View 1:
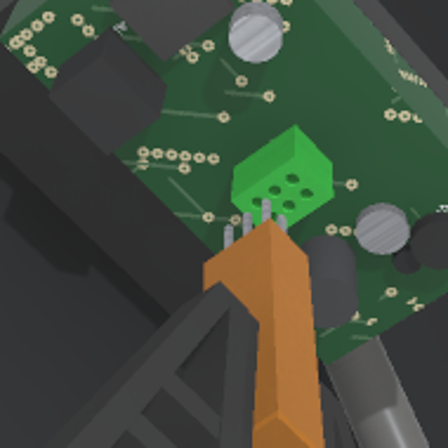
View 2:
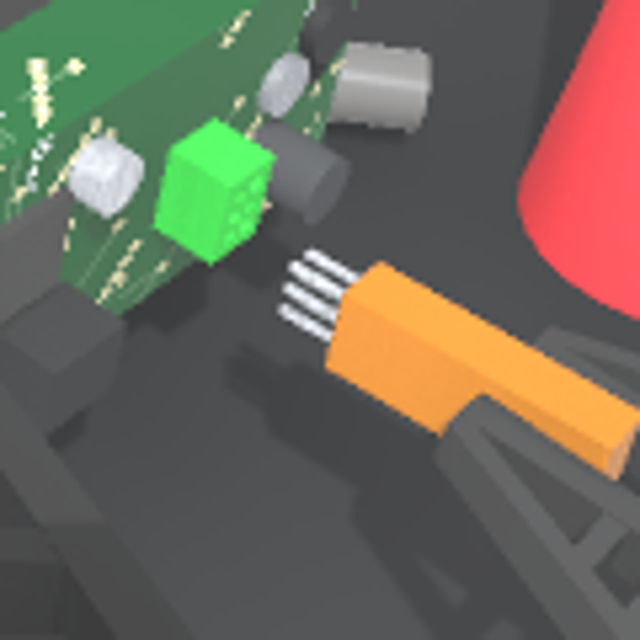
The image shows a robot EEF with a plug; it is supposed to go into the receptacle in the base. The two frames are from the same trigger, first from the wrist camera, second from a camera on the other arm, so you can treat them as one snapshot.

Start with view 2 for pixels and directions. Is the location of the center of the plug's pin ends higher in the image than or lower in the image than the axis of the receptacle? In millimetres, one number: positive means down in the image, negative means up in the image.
3

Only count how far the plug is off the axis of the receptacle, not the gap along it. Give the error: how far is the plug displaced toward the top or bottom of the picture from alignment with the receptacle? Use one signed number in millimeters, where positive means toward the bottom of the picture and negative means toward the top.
+3 mm

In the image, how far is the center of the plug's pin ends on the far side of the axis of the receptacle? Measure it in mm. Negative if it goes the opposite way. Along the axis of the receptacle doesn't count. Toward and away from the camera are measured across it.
-3

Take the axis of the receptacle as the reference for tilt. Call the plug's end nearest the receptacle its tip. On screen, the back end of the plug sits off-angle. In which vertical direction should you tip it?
Down

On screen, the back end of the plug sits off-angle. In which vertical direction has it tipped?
Up

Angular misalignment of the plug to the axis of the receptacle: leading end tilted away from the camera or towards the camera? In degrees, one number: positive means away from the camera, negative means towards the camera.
1.0

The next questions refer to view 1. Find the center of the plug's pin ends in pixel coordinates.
(255, 223)

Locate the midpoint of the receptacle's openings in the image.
(281, 199)

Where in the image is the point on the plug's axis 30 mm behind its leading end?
(259, 427)

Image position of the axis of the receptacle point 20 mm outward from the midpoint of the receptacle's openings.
(277, 313)

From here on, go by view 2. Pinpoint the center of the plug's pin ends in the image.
(295, 281)

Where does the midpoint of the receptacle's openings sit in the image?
(243, 210)

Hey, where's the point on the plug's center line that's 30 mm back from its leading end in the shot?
(576, 446)

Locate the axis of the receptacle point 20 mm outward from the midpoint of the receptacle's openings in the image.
(416, 324)

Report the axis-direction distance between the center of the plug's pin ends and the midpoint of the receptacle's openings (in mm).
9 mm

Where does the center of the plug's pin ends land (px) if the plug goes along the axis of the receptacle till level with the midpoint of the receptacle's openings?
(217, 230)

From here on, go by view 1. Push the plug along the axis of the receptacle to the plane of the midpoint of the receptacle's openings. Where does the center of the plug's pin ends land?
(258, 177)
